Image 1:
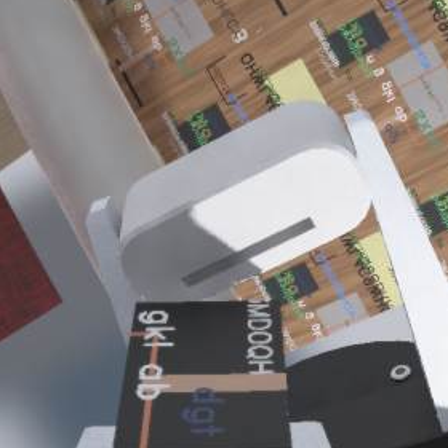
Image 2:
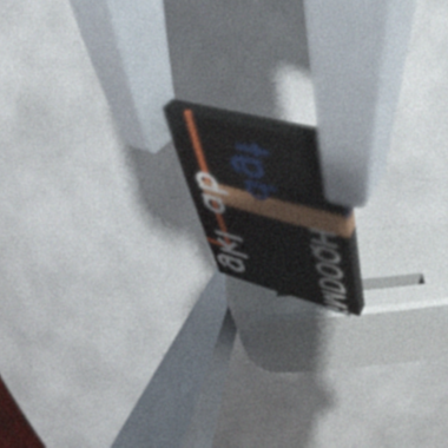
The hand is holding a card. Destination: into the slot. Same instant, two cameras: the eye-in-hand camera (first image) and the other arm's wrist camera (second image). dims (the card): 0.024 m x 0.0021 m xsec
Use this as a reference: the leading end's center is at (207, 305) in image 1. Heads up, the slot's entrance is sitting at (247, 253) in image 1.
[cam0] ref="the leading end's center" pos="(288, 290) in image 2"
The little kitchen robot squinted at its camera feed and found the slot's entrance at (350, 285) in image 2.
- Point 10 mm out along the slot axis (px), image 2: (347, 245)

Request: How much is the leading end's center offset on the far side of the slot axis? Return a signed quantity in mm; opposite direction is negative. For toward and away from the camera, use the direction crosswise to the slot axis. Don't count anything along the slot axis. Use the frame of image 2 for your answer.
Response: -2.9

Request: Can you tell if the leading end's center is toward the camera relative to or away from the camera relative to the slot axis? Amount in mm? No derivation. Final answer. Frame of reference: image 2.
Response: Toward, 2.9 mm

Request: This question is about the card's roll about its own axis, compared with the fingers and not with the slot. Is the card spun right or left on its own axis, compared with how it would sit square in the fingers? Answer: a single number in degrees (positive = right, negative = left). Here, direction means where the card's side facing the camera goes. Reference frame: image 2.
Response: 0

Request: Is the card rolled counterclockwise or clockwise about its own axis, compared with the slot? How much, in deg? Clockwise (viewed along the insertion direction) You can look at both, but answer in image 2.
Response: Clockwise, 27°

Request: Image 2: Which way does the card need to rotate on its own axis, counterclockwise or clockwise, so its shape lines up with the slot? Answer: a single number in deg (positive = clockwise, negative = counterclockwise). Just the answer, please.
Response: -27
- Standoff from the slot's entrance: 4.3 mm

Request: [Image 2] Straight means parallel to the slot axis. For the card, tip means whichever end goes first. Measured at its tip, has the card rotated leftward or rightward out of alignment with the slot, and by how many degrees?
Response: Rightward, 3°

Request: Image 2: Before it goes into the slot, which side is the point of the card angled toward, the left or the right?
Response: It's angled toward the right.
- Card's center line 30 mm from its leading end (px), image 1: (202, 444)
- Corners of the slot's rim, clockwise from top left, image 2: (275, 285), (422, 272), (425, 283), (275, 296)
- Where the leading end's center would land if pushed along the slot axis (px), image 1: (207, 290)
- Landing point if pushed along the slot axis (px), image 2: (291, 306)
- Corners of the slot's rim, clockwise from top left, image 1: (180, 278), (309, 216), (316, 227), (188, 288)

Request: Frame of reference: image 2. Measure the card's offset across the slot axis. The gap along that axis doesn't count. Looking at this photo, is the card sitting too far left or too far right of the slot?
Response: It's sitting too far left.

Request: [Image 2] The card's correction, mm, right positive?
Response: 9.6 mm
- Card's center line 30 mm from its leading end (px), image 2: (248, 132)
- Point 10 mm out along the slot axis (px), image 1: (251, 289)
